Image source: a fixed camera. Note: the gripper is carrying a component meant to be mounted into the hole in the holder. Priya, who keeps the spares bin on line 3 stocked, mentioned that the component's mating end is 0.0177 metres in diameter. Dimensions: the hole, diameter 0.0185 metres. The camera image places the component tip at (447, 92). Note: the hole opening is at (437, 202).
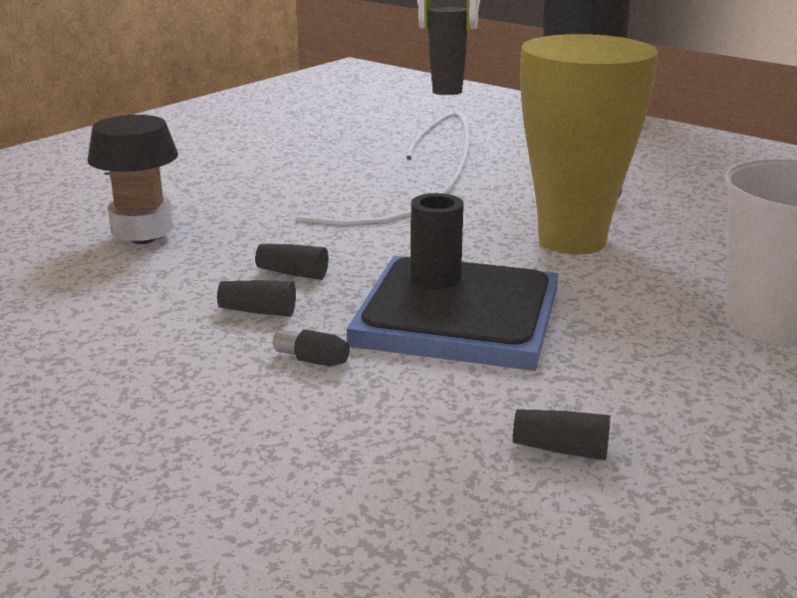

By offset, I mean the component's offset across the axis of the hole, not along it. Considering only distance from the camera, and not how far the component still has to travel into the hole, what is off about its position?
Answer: It is too close to the camera
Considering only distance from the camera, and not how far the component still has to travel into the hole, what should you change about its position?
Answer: Move it farther from the camera
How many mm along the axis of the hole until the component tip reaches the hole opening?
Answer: 62 mm
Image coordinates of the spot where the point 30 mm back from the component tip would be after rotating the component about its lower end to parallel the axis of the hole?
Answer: (448, 28)
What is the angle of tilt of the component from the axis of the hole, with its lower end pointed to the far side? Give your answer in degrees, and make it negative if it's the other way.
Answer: -3.8
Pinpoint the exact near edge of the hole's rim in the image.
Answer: (437, 208)
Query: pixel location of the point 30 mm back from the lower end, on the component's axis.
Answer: (447, 28)
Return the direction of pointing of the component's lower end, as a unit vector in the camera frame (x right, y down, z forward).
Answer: [0.01, 0.92, 0.38]
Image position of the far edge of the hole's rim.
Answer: (437, 196)
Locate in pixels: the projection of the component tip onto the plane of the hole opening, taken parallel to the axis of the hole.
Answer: (444, 212)
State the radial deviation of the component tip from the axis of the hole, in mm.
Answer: 15 mm
